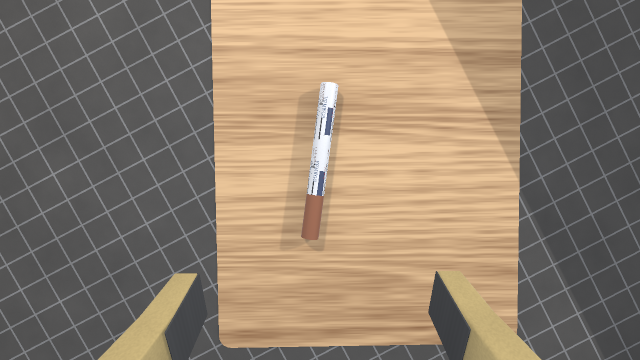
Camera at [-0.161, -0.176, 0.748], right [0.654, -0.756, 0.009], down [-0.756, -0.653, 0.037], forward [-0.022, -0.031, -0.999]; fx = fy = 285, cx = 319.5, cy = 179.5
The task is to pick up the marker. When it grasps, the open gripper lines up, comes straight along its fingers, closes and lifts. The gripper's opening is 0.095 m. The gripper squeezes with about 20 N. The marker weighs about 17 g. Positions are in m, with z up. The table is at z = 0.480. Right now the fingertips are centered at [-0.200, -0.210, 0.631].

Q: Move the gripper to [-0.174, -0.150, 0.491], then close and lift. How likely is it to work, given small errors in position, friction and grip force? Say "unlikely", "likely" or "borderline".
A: likely

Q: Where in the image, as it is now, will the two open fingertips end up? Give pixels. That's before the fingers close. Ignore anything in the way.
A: [232, 161] and [338, 161]

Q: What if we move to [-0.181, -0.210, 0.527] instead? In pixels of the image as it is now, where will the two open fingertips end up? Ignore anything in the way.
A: [272, 218] and [394, 217]

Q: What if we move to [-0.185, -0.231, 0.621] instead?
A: [270, 290] and [479, 288]

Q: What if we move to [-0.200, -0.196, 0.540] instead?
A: [238, 227] and [368, 226]

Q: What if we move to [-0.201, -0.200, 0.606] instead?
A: [207, 261] and [396, 259]
